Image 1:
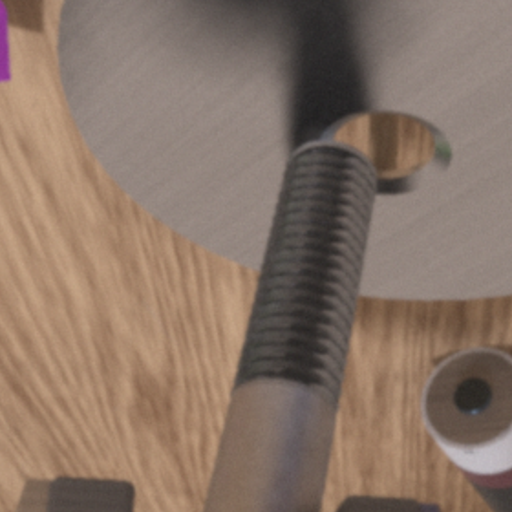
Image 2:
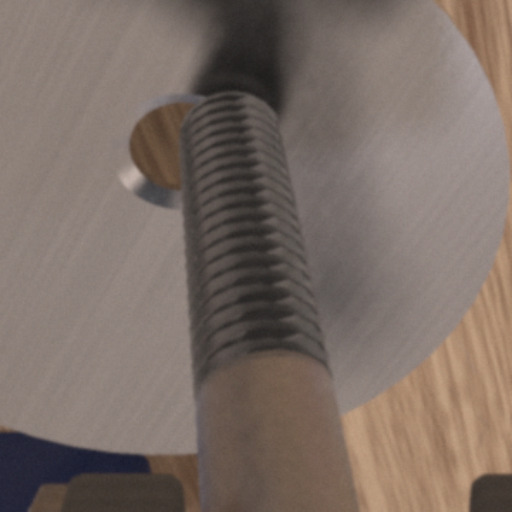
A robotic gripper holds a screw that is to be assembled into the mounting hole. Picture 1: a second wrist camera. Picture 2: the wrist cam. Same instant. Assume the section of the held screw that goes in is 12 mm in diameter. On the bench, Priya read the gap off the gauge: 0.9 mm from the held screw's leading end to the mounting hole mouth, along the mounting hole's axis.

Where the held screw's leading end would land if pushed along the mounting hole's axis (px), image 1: (332, 165)
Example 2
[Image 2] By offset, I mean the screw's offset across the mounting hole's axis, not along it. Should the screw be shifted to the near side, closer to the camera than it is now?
No
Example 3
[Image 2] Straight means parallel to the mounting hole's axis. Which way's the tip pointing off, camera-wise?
Toward the camera.
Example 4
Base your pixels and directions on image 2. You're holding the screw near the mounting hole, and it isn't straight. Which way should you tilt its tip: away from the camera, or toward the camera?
away
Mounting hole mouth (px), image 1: (383, 154)
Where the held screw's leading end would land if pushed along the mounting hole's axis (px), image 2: (229, 125)
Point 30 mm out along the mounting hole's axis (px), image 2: (155, 352)
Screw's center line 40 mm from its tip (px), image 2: (271, 445)
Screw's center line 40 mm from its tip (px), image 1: (276, 445)
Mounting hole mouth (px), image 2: (182, 153)
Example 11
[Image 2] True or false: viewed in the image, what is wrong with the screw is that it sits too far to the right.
True
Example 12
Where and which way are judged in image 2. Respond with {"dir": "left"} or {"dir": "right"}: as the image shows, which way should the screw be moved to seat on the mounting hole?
{"dir": "left"}
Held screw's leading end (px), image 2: (229, 129)
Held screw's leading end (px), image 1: (332, 170)
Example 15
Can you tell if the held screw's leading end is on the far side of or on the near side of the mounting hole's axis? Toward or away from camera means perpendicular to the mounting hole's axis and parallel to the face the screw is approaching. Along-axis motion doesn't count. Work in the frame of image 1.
Far side
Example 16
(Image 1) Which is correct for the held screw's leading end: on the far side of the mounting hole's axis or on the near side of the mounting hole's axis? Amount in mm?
Far side, 2.7 mm
